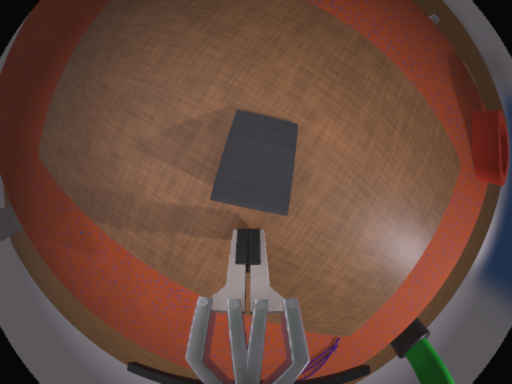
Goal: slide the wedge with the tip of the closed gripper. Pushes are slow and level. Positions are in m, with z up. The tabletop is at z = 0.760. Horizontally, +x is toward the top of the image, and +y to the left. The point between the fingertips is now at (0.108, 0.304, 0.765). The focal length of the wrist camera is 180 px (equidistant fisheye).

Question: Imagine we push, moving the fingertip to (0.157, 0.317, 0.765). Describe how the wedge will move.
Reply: It slides, and turns clockwise by about 35° (seen from above).
